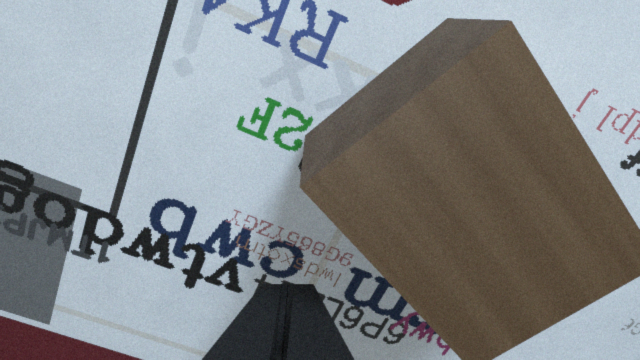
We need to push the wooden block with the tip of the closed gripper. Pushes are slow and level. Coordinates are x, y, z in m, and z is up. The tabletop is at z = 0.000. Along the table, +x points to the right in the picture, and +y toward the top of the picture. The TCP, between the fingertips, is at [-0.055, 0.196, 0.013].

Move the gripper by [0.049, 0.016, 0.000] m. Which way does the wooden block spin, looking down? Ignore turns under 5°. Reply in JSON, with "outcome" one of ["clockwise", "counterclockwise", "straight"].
{"outcome": "counterclockwise"}
